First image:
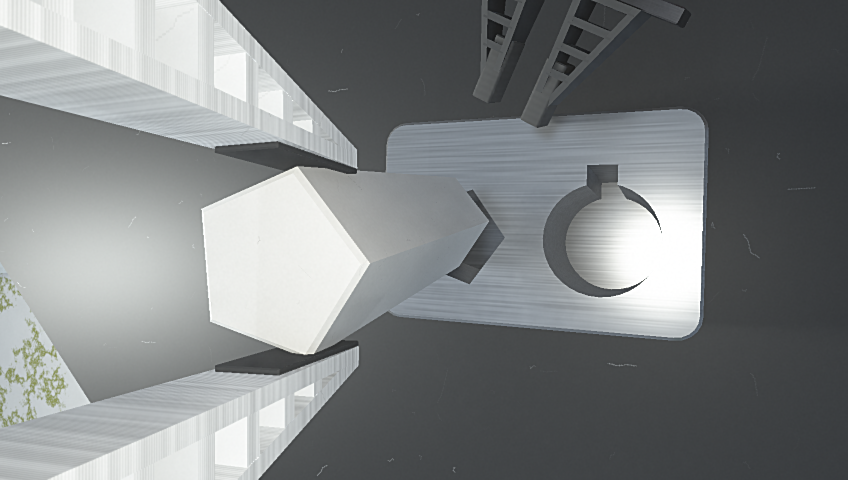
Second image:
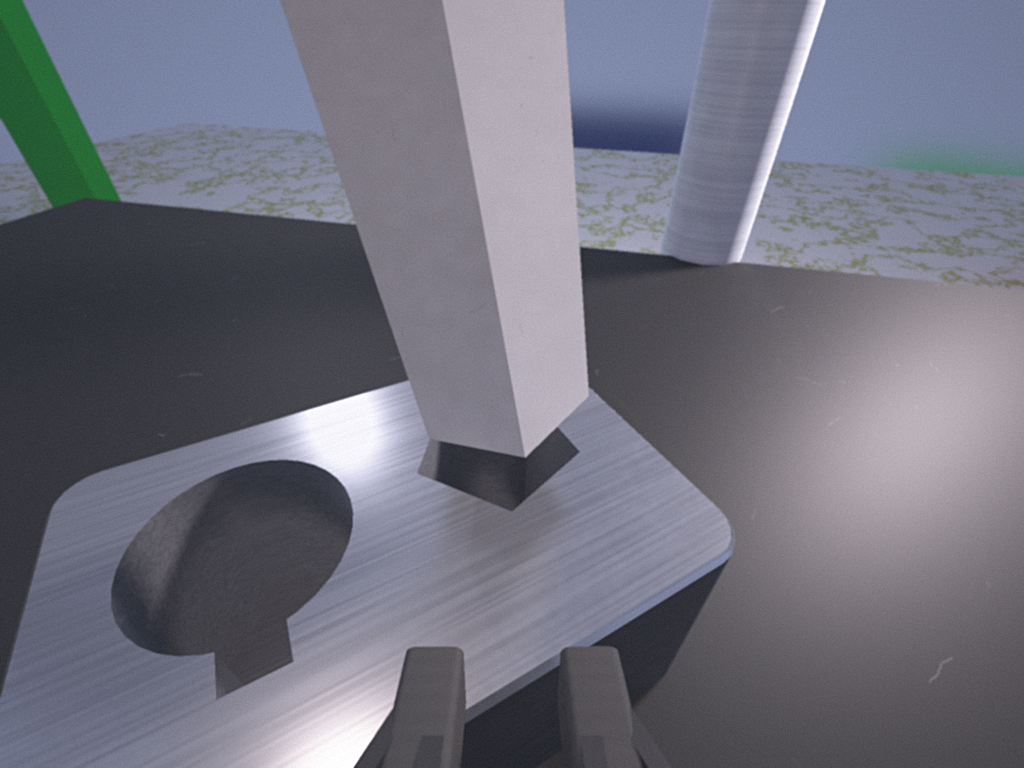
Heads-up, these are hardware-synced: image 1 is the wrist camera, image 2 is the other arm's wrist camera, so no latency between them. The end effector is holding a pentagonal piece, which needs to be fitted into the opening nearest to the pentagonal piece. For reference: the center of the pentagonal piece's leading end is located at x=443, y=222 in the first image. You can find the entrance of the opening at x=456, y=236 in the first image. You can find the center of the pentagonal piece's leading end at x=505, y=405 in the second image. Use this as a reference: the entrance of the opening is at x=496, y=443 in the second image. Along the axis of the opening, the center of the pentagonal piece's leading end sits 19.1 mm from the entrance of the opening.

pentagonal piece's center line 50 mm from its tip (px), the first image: x=411, y=230
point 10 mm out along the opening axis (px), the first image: x=449, y=235
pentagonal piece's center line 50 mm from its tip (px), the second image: x=465, y=202
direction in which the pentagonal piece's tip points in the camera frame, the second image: [0.15, 0.80, 0.58]
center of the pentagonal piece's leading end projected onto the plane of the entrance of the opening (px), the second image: x=504, y=456
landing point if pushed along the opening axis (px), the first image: x=457, y=224
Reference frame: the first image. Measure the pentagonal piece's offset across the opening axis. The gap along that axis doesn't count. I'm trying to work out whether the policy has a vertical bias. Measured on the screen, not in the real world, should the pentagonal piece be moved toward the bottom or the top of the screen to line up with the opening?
Bottom
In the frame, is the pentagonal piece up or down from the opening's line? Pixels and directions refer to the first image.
It's up from the line in the frame.
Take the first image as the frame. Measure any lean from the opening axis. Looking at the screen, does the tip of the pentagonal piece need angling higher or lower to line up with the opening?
Lower
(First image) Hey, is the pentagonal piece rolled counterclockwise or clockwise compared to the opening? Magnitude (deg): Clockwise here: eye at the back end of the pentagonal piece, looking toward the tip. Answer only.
counterclockwise, 3°
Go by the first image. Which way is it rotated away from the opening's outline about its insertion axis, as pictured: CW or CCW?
CCW
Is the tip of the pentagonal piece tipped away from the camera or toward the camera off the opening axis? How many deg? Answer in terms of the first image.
away, 8°
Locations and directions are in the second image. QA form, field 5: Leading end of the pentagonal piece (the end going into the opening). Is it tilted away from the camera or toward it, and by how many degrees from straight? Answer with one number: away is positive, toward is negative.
-3°
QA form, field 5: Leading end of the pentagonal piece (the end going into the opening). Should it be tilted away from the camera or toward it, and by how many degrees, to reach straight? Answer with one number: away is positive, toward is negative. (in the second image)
3°
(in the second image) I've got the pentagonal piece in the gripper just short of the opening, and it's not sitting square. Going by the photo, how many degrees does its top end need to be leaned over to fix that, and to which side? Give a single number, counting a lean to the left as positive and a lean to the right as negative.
-9°
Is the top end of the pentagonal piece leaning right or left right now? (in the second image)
Left
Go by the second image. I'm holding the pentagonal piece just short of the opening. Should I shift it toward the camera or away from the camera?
I should shift it away from the camera.
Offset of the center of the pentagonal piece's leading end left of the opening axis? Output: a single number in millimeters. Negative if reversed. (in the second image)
-2.4
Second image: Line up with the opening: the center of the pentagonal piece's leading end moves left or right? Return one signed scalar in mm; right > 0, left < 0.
-2.4
